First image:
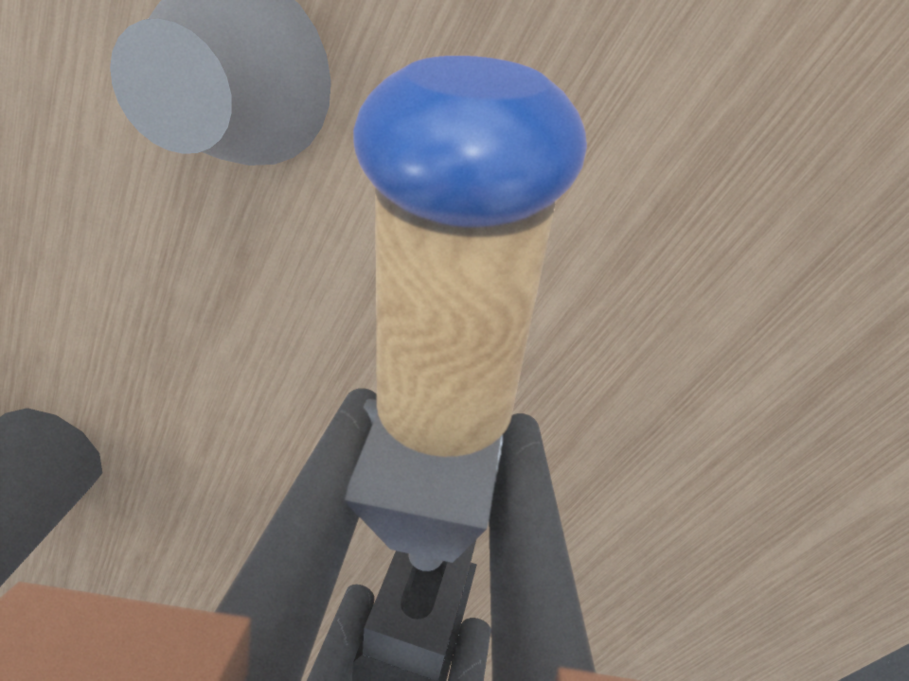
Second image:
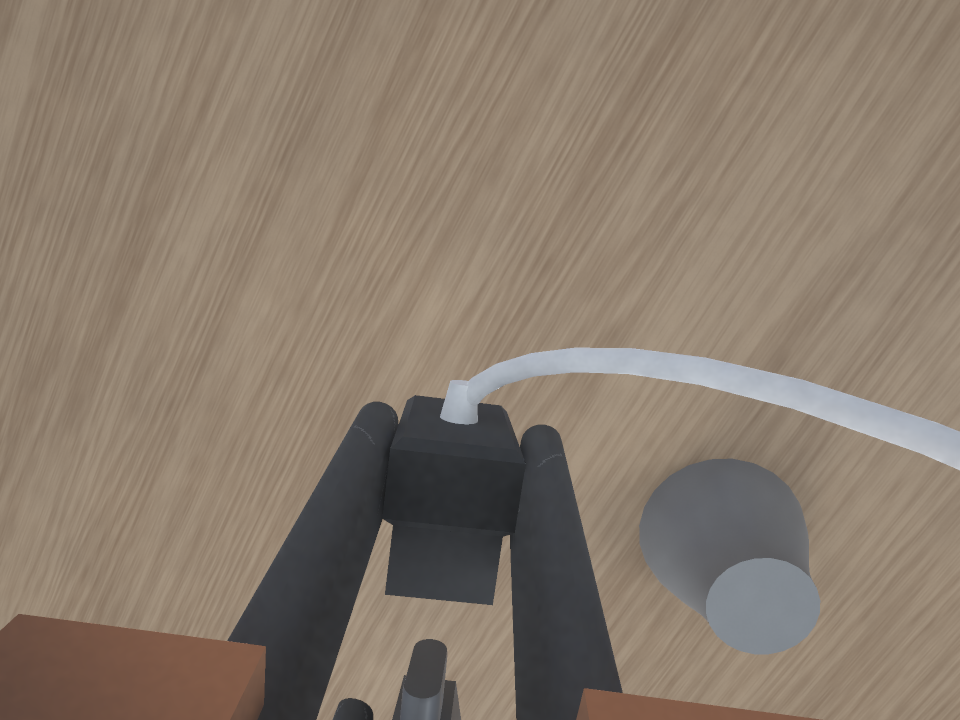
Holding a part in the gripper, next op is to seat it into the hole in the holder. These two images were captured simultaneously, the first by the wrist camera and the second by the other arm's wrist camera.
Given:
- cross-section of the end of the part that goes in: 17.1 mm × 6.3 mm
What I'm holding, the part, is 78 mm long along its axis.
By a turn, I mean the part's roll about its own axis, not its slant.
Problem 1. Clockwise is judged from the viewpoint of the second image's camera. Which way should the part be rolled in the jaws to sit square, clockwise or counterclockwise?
Clockwise
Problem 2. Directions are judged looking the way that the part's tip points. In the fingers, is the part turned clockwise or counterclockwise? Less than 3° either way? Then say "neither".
Clockwise
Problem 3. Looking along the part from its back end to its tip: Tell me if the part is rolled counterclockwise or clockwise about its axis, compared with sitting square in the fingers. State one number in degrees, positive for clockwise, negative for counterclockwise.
5
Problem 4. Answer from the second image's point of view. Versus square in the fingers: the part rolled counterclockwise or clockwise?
Counterclockwise
